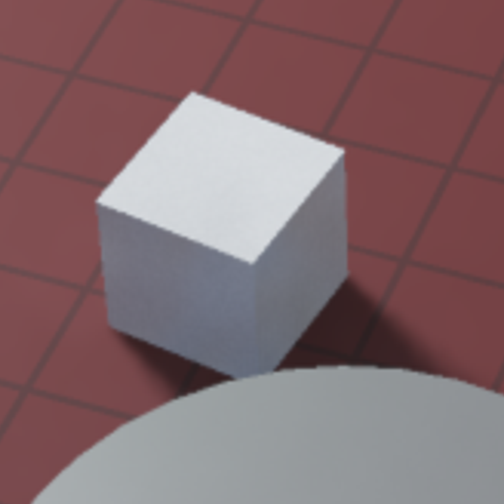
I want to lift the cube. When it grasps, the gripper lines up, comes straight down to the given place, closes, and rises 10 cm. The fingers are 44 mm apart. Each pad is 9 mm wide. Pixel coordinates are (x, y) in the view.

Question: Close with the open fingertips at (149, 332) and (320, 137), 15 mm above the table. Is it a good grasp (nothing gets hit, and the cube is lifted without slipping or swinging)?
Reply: Yes.
